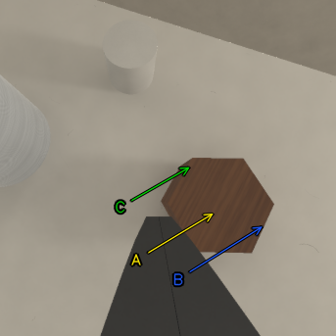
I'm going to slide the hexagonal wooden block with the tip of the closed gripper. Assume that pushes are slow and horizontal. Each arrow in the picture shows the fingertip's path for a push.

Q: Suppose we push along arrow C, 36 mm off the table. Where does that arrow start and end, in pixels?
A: From (131, 200) to (188, 167)

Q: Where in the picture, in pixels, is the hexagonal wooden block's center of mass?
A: (210, 202)

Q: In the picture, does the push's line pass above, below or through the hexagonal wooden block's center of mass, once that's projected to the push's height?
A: Above it

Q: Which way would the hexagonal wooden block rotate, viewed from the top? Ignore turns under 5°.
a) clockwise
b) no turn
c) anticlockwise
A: a
